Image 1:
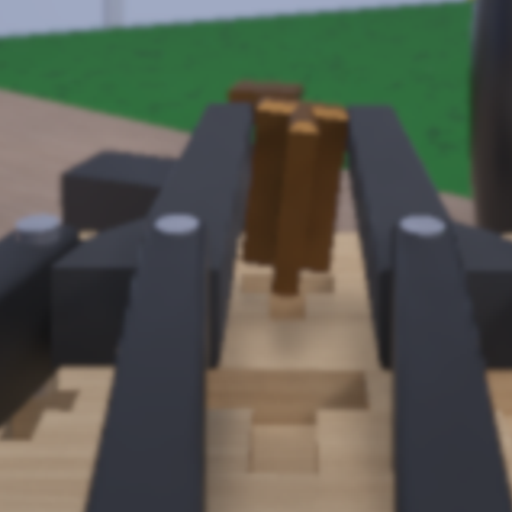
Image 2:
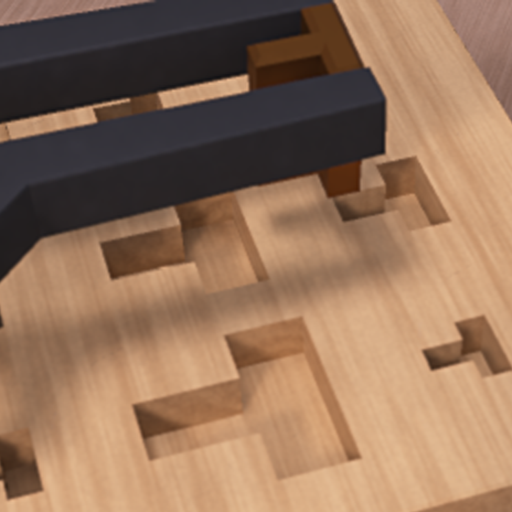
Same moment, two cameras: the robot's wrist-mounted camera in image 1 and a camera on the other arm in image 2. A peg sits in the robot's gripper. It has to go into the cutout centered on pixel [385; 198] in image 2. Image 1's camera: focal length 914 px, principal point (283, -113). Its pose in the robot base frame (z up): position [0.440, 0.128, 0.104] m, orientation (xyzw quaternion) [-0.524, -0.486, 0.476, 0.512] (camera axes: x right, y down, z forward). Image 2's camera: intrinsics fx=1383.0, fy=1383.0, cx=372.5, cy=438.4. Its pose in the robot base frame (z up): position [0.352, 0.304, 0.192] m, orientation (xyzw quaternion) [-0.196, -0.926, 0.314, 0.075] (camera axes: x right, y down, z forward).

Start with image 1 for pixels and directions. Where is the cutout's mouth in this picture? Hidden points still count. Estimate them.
(287, 295)
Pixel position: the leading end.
(284, 278)
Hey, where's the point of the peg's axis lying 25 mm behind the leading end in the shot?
(301, 132)
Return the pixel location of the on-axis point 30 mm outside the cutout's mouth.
(287, 135)
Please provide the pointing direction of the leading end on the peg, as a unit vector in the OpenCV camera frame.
[-0.11, 0.99, 0.02]
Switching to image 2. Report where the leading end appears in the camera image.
(300, 171)
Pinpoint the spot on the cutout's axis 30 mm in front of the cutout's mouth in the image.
(390, 57)
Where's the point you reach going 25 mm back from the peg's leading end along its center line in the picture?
(301, 59)
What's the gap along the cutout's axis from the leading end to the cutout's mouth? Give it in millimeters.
10 mm
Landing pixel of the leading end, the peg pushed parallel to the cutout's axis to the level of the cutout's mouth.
(301, 216)
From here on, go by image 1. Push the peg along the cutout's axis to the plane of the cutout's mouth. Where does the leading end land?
(284, 338)
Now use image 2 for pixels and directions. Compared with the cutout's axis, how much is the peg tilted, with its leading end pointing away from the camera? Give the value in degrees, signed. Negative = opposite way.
6
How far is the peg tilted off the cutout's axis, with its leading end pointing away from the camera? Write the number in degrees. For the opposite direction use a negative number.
6
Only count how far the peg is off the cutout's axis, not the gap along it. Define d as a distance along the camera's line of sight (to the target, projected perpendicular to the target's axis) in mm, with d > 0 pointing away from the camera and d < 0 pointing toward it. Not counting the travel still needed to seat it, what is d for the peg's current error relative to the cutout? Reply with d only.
-5
